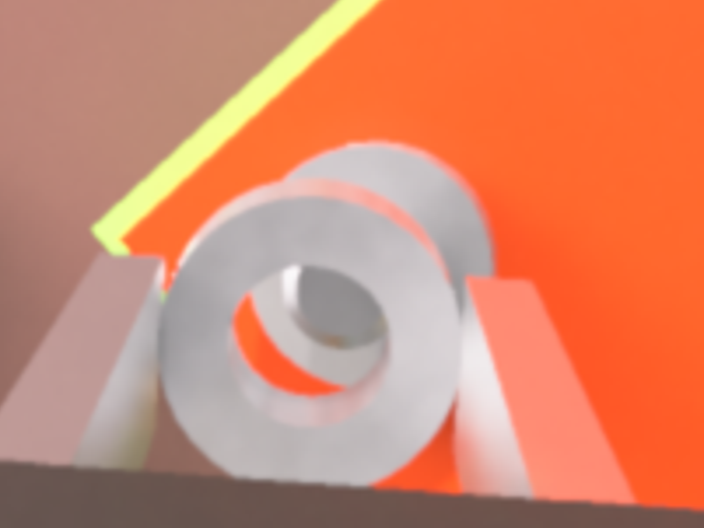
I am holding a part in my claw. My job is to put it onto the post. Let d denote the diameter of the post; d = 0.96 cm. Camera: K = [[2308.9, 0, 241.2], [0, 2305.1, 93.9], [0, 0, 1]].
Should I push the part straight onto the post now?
Not yet. Swing the part's rear end 6° left and 5° up in the image, pivoting on its leading end. Move the part 1.2 mm right and 1.4 mm up in the image. Then push it straight on.
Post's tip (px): [342, 289]
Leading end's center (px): [311, 320]
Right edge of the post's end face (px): [389, 290]
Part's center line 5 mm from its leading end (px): [310, 333]
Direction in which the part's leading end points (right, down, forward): [0.04, -0.09, 0.99]
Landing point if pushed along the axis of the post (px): [326, 307]
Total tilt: 8°
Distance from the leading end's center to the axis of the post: 1.9 mm
